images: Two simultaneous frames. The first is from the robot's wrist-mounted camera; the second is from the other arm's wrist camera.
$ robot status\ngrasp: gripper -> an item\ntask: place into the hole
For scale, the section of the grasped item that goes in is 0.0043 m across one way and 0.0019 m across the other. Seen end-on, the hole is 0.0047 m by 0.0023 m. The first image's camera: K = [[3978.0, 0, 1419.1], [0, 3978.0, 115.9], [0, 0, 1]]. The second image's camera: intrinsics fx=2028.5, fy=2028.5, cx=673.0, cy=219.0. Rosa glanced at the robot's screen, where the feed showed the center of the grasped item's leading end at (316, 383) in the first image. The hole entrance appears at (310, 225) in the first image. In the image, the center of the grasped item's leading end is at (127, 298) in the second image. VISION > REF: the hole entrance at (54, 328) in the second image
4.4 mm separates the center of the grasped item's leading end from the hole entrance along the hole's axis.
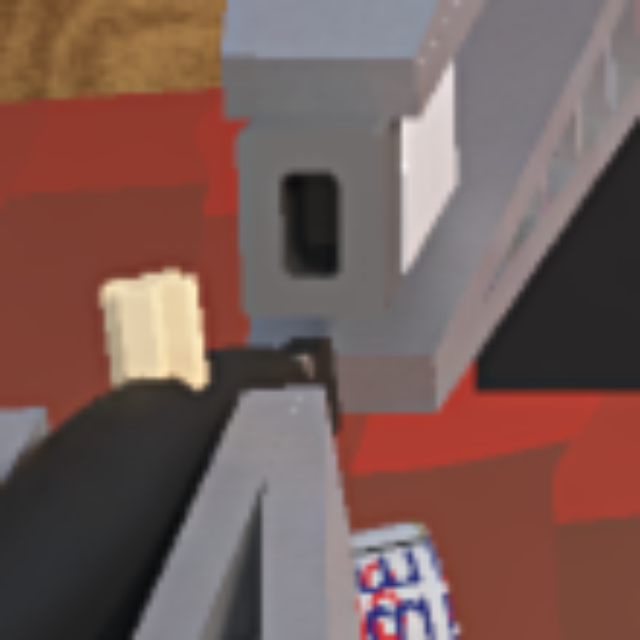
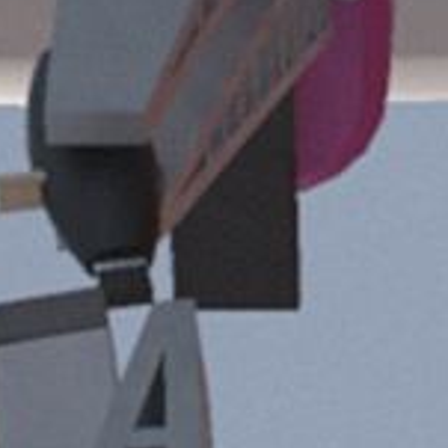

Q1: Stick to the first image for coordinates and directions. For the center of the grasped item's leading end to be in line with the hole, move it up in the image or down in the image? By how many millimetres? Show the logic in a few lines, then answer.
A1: Tip at (316, 383), hole at (310, 225)
Gap along the axis ≈ 4.4 mm
Pushed straight in, it lands at (333, 354)
Its miss has a component of 129.8 px down in the image
Scale that way ≈ 21.51 px/mm
Offset = 129.8 / 21.51 = 6.0 mm
=> Up, 6.0 mm
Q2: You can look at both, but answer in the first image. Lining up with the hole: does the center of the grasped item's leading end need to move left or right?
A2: Left
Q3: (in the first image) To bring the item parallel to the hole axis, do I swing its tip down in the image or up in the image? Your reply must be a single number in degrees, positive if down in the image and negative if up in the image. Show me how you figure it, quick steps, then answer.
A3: Tip at (316, 383)
30 mm back along its center line: (69, 589)
If it were straight, that would be at (174, 625)
The difference has a component of 36.8 px up in the image
At about 25.87 px/mm, that's 36.8 / 25.87 = 1.4 mm
Its tail end leans asin(1.4 / 30) = 3° that way, so its tip points down in the image
=> -3
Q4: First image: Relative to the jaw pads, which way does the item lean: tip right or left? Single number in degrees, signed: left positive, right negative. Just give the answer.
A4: -7
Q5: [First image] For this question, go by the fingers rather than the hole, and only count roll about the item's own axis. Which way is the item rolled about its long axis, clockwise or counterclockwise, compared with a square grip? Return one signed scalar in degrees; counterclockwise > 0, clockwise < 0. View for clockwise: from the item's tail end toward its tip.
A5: 0
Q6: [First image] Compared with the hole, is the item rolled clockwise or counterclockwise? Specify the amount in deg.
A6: Counterclockwise, 5°
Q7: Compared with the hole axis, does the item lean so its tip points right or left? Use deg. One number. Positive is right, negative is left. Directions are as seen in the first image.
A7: 7
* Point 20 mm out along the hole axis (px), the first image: (222, 354)
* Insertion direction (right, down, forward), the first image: [-0.10, -0.23, 0.97]
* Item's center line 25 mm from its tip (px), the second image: (90, 148)
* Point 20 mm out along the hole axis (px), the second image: (43, 221)
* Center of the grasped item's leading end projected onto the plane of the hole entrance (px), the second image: (132, 323)
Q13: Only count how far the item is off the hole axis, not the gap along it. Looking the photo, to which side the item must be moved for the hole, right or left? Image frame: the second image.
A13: Left
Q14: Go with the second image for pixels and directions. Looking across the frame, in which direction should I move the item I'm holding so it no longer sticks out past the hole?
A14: To the left.
